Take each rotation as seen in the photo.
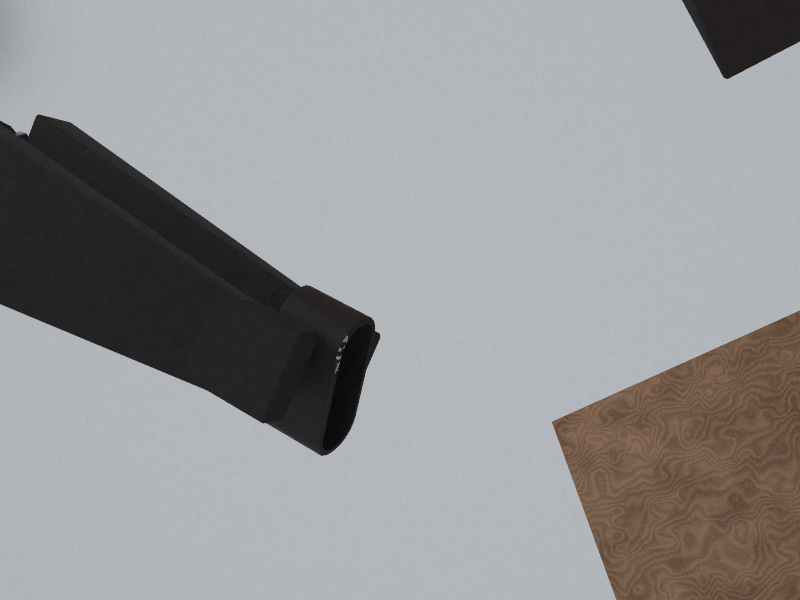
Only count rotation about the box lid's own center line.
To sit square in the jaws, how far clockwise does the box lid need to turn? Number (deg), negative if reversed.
24
